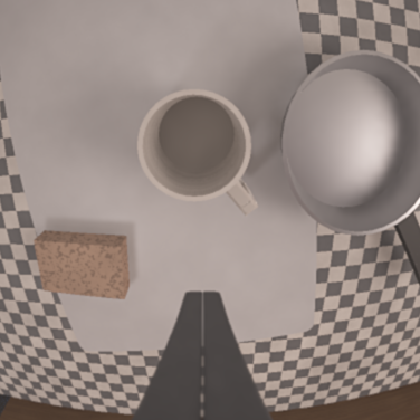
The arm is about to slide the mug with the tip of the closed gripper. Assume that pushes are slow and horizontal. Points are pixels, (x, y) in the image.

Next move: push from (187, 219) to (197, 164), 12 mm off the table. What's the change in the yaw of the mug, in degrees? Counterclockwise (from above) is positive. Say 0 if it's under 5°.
0
